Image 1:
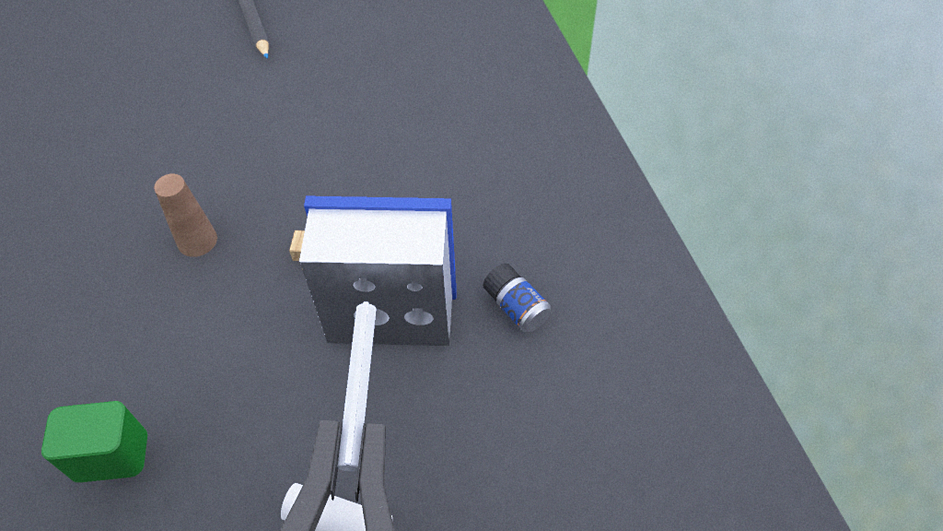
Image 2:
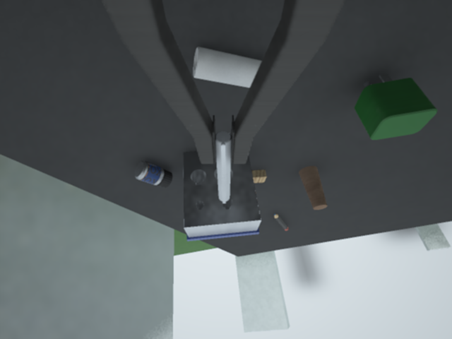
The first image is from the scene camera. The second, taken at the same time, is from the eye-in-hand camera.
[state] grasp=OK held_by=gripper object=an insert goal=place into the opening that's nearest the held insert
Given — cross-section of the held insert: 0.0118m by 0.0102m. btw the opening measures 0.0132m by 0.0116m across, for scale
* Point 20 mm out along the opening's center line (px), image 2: (227, 193)
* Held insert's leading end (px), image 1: (366, 307)
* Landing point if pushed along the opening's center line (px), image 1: (369, 286)
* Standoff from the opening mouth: 13.2 mm
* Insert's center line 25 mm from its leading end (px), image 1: (361, 351)
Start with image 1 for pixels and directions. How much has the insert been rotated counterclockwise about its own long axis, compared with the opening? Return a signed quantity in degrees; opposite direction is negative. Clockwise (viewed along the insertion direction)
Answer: -5.7
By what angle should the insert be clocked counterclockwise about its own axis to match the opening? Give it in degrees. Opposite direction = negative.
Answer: 5.7
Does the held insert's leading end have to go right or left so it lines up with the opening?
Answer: Left
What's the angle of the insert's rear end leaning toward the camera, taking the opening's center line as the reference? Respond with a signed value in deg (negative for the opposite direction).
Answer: -2.3
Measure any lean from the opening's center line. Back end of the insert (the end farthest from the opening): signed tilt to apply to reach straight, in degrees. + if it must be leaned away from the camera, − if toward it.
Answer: -2.3°
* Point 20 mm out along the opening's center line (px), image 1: (360, 318)
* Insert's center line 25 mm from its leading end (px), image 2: (224, 184)
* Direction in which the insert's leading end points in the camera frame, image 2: [0.01, 0.54, 0.84]
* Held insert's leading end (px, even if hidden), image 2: (224, 197)
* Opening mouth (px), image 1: (364, 286)
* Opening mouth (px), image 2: (226, 202)
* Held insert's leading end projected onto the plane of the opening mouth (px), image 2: (224, 202)
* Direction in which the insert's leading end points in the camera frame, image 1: [0.03, -0.85, 0.52]
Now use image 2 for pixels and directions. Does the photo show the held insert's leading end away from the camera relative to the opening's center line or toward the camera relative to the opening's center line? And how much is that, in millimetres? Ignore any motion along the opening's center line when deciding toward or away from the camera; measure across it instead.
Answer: 0.3 mm toward
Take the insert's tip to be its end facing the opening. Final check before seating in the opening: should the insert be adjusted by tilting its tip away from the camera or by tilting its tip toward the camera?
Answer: It should be adjusted by tilting its tip 2.3° away from the camera.
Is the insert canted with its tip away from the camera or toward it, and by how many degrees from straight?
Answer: Tip toward the camera, 2.3°
